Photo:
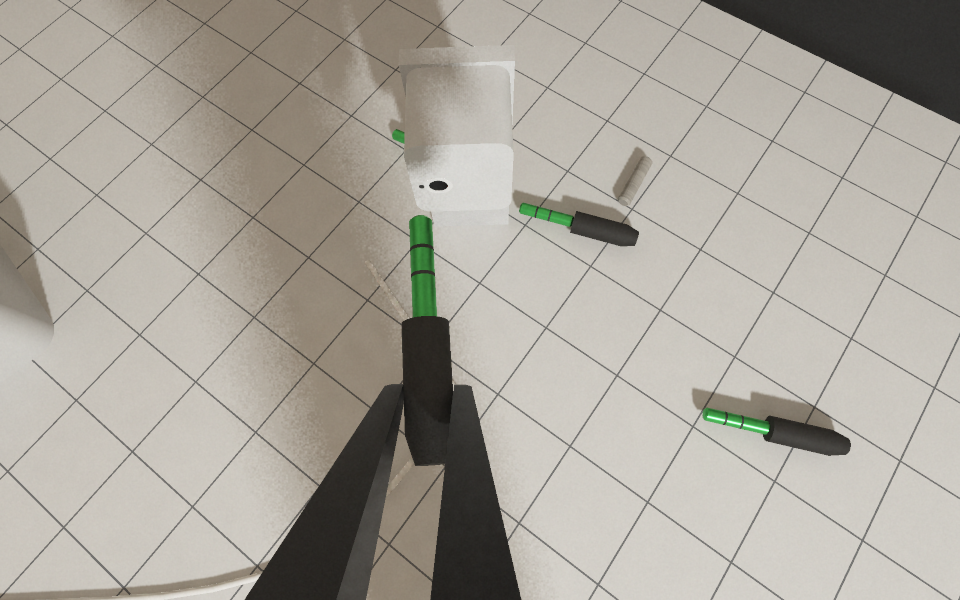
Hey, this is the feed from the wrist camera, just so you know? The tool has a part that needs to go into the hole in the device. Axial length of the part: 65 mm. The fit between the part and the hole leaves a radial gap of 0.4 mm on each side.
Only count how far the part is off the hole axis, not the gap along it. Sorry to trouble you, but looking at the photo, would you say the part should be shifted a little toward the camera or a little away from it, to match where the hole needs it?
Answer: away

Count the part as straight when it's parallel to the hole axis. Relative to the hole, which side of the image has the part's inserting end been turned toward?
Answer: Left

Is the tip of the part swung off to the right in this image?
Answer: No.

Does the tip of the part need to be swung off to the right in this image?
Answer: Yes.

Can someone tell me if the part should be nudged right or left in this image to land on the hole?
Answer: It should be nudged right.
